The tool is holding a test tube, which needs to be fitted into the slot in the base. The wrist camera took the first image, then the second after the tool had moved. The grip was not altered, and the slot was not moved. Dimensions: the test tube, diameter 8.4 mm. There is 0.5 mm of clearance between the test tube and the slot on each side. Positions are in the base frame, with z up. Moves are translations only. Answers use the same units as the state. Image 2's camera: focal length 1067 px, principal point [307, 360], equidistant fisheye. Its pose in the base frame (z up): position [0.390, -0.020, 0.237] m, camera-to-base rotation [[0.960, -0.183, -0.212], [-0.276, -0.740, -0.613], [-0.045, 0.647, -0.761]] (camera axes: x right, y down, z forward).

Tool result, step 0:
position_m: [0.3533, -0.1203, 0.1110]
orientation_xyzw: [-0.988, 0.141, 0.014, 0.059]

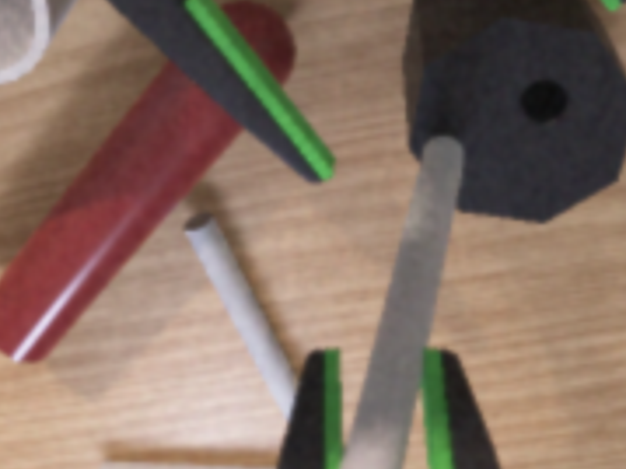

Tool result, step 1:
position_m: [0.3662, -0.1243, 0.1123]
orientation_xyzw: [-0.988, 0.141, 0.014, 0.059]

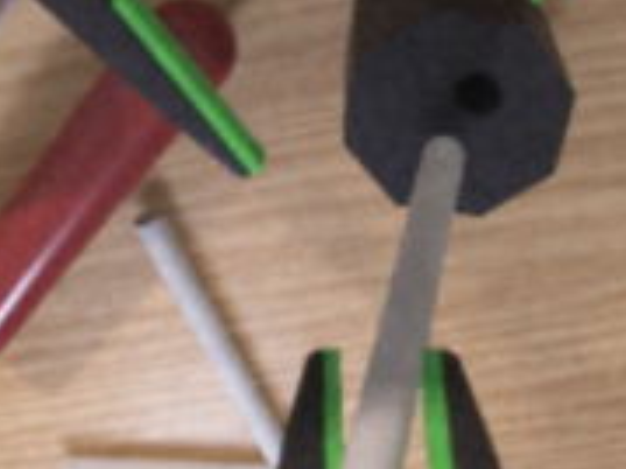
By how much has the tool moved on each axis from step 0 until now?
[0.0129, -0.0040, 0.0013]
